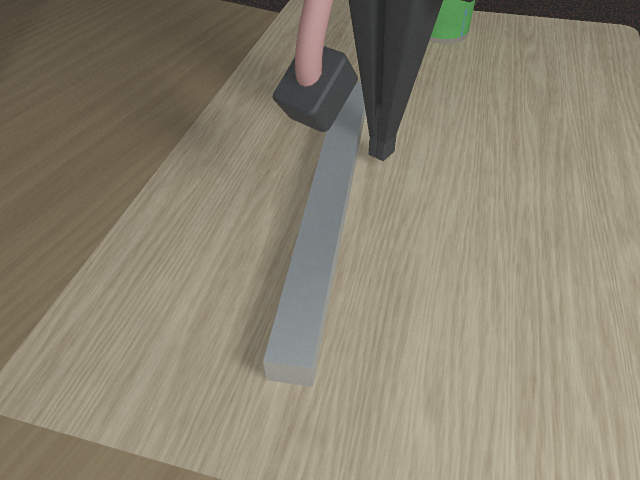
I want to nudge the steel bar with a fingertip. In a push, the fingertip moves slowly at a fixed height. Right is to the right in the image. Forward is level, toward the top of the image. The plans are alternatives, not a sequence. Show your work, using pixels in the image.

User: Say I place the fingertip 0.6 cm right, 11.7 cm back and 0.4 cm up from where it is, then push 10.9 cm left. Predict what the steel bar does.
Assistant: Center of mass: [330, 195]
Path: [408, 269] to [221, 271]
Looking along the push, its line passes 7.1 cm left of the center of mass.
Pushing on the left turns it clockwise.
Answer: It slides, and turns clockwise by about 25° (seen from above).

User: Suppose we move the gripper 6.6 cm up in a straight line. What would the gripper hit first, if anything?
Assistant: Path of the gripper's tip: [381, 153] to [388, 70]
Height above the table: 0.9 cm to 7.5 cm
Nothing is in the way.
Answer: Nothing

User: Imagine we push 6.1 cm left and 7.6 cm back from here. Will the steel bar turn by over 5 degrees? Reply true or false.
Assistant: Center of mass: [330, 195]
Path: [381, 153] to [296, 225]
Looking along the push, its line passes 0.1 cm left of the center of mass.
That leaves almost no lever to turn it.
Answer: false

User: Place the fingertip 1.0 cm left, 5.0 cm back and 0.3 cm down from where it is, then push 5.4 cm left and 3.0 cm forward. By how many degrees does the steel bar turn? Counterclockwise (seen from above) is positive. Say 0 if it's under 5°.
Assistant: Center of mass: [330, 195]
Path: [372, 201] to [295, 174]
Looking along the push, its line passes 1.1 cm right of the center of mass.
Pushing on the right turns it counterclockwise.
Answer: 12

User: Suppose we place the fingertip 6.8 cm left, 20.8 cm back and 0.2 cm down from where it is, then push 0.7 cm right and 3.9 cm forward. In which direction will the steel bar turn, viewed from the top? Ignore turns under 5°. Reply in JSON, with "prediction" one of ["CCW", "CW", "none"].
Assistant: Center of mass: [330, 195]
Path: [272, 427] to [290, 353]
The line of the push goes through the center of mass.
That leaves almost no lever to turn it.
Answer: {"prediction": "none"}

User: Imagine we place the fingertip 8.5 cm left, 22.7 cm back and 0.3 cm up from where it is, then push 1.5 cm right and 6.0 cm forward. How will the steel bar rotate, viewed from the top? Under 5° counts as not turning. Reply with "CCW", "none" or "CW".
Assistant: Center of mass: [330, 195]
Path: [230, 464] to [274, 344]
The line of the push goes through the center of mass.
That leaves almost no lever to turn it.
Answer: none
